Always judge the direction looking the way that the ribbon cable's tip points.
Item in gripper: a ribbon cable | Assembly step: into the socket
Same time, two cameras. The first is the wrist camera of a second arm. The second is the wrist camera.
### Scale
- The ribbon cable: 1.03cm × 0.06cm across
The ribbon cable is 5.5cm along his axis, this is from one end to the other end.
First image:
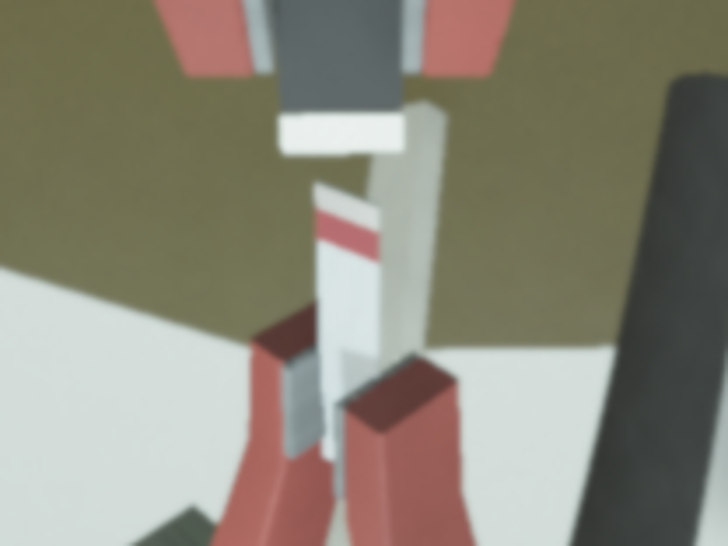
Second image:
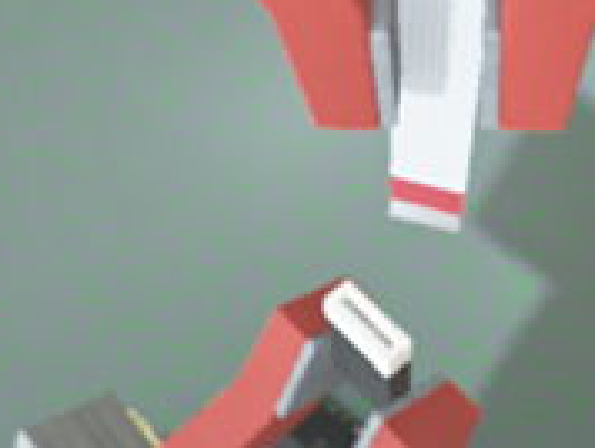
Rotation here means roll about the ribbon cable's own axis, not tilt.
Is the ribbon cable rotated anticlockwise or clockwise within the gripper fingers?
clockwise
